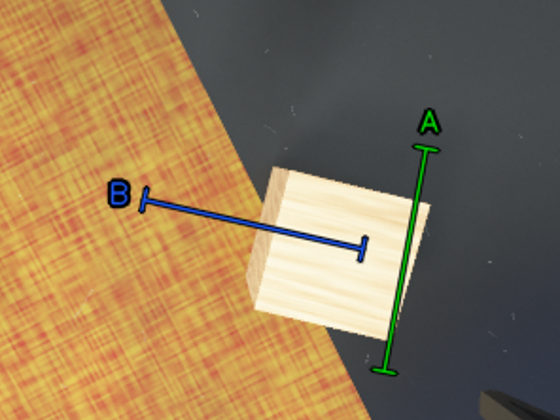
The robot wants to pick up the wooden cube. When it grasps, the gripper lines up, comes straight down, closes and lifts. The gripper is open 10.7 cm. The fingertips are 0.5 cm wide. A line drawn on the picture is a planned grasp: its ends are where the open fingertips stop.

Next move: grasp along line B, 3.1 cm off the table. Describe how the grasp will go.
A finger hits the wooden cube on the way in.
